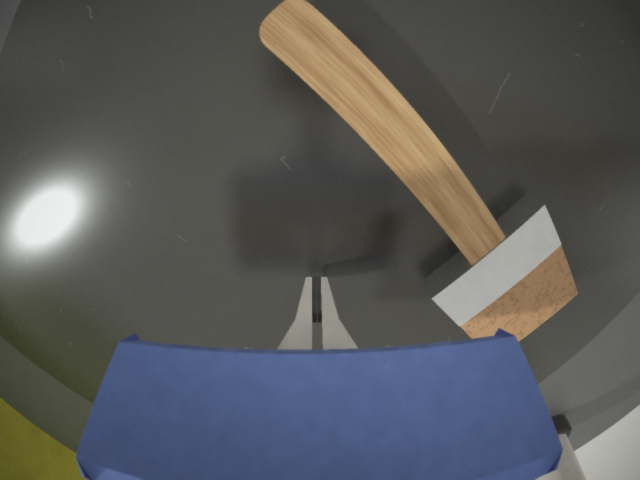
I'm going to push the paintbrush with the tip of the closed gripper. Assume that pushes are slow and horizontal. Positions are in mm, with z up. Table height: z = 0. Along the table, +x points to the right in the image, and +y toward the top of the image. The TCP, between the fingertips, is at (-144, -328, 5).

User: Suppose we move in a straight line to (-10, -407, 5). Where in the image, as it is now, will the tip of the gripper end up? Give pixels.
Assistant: (520, 367)

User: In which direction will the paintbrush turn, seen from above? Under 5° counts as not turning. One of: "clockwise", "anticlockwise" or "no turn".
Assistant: no turn

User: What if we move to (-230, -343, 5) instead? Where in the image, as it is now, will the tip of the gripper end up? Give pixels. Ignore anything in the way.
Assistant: (139, 302)
